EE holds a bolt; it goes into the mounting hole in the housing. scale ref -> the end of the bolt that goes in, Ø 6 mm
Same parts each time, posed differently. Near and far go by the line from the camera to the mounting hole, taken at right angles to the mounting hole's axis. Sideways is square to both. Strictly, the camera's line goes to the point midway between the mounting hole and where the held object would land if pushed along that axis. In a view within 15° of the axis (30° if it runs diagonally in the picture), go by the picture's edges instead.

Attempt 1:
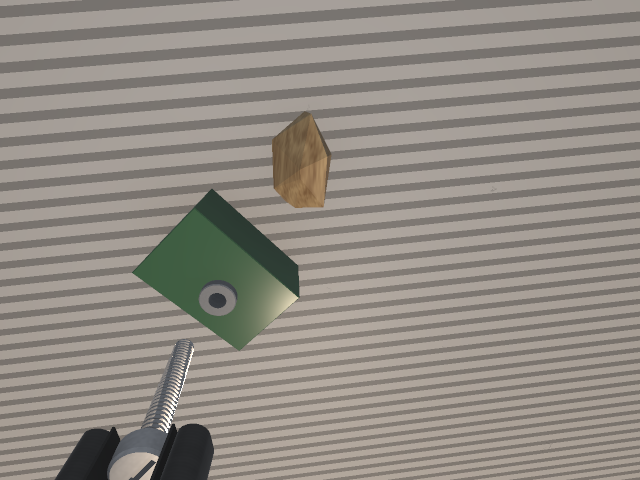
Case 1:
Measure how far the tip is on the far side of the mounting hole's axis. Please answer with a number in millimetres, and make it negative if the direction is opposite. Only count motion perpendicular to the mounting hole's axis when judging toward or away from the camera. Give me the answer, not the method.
+2.4
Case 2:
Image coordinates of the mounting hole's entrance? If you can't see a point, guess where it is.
(217, 300)

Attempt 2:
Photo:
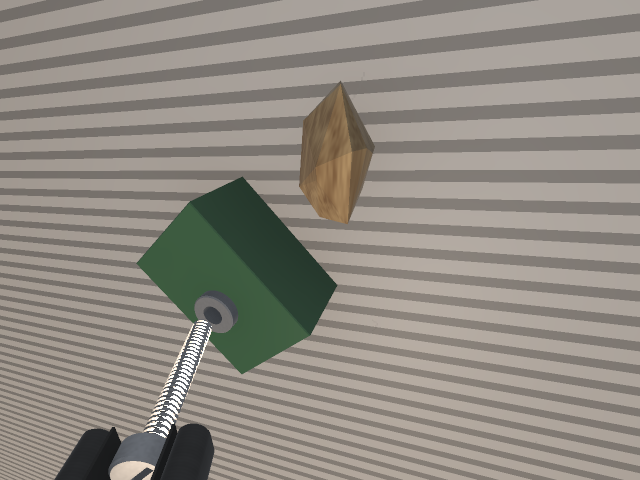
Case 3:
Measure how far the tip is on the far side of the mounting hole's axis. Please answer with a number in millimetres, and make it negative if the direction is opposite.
+1.2
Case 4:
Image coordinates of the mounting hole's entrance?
(212, 315)

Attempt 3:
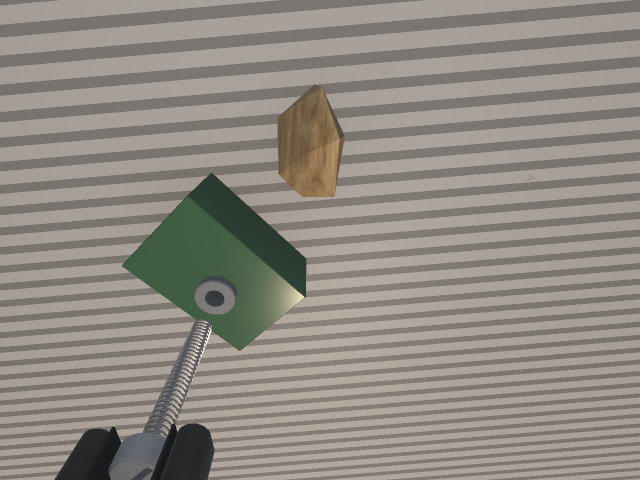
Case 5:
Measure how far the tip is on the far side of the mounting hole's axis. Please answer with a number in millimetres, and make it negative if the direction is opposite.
0.0
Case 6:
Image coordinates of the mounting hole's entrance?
(214, 298)

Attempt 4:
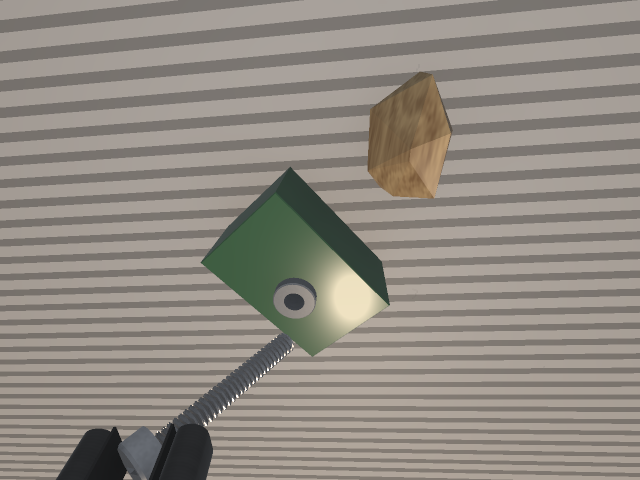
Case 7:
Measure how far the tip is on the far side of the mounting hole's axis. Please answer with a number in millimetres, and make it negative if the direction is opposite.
+1.8
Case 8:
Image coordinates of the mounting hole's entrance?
(294, 302)
